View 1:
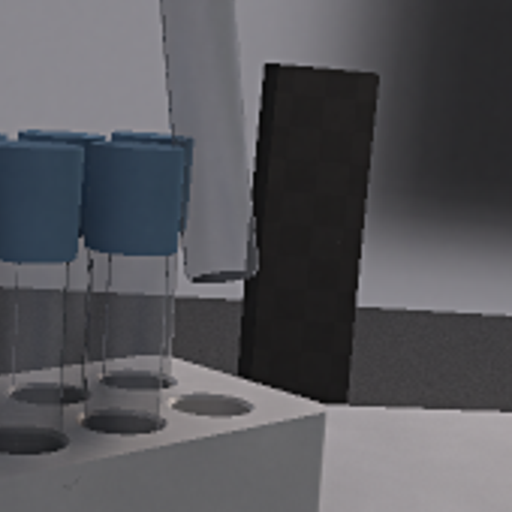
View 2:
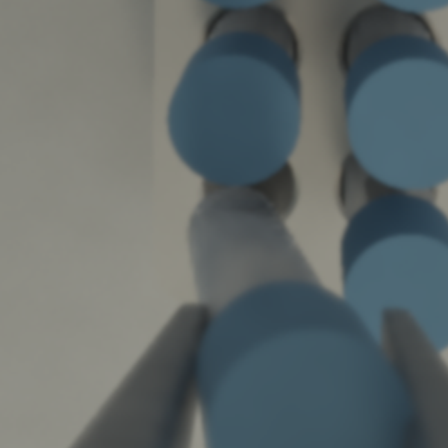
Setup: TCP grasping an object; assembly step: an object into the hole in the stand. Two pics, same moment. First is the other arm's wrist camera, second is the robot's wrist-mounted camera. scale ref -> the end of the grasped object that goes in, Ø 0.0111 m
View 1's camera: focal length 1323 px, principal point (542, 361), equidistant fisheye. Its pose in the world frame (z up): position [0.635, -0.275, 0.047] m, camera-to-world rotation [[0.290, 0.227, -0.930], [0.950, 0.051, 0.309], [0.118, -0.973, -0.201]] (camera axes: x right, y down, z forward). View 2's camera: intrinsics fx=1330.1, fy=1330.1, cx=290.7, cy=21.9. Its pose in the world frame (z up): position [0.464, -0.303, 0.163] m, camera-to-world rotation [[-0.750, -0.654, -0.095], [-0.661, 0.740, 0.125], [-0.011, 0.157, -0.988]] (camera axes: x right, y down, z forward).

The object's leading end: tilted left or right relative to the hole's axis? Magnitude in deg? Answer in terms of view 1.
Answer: 10.4 degrees right

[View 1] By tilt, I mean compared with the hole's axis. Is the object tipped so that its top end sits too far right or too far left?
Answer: left

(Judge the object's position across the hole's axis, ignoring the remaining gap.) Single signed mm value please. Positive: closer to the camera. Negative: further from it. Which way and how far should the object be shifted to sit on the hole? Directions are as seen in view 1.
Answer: -0.7

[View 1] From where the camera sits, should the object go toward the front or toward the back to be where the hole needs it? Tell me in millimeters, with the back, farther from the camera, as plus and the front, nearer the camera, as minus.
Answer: +0.7 mm
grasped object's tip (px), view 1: (222, 276)
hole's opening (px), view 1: (210, 404)
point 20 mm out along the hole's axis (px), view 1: (219, 276)
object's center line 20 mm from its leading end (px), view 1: (209, 144)
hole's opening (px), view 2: (248, 185)
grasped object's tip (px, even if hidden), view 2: (234, 232)
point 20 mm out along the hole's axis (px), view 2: (241, 233)
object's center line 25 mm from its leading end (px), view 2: (251, 278)
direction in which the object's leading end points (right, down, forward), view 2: [-0.11, -0.02, 0.99]
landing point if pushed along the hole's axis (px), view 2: (242, 184)
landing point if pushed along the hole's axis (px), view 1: (213, 406)
